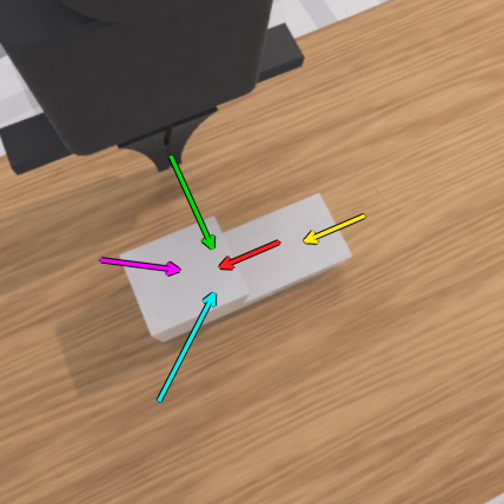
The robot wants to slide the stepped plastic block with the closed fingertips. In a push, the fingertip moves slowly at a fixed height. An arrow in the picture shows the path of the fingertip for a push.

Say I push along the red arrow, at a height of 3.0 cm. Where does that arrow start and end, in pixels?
From (278, 242) to (221, 266)

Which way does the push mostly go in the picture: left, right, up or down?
left

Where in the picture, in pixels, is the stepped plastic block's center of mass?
(219, 272)

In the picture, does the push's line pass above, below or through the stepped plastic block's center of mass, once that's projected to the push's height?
Through it

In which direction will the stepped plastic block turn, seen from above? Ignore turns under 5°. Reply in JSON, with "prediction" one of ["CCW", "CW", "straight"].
{"prediction": "straight"}
